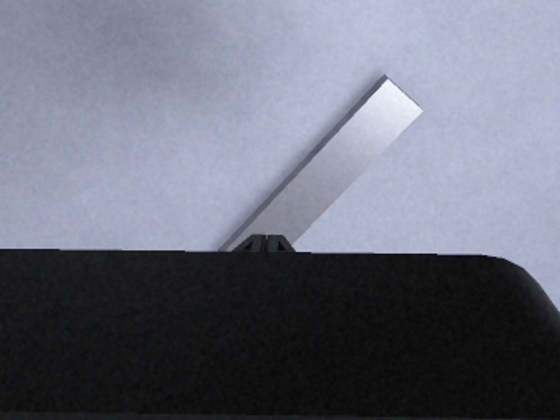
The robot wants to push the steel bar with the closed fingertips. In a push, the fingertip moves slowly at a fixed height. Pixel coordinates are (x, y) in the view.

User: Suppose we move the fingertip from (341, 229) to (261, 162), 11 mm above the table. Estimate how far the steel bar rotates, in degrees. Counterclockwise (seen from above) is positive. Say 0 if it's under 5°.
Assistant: -33
